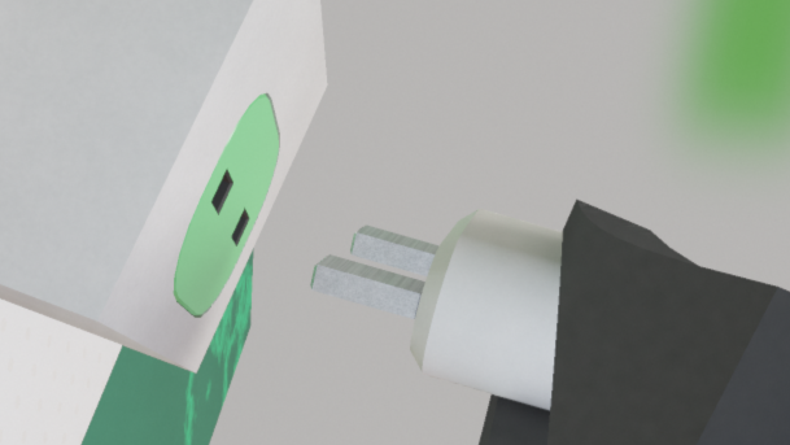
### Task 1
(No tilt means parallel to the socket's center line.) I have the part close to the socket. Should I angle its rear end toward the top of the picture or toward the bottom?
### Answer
Bottom
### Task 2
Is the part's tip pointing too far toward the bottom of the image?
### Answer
Yes
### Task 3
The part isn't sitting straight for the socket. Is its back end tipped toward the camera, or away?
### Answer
Toward
